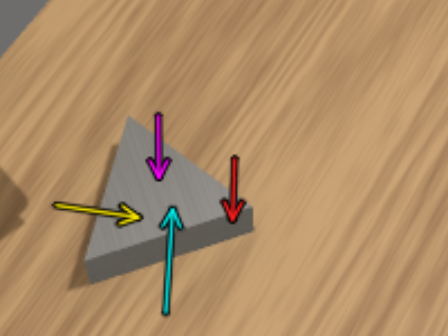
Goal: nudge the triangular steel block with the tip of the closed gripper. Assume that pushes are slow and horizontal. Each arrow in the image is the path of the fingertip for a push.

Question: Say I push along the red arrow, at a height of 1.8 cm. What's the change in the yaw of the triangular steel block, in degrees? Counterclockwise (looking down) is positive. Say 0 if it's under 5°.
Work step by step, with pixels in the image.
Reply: The push goes from (234, 158) to (232, 219).
In the image, it goes mostly down.
The center of mass is at (157, 205). Projected to the push's height, it's at (156, 197).
The push's line passes right of the center of mass.
Pushing down, right of the center of mass, turns it clockwise.
Answer: -18
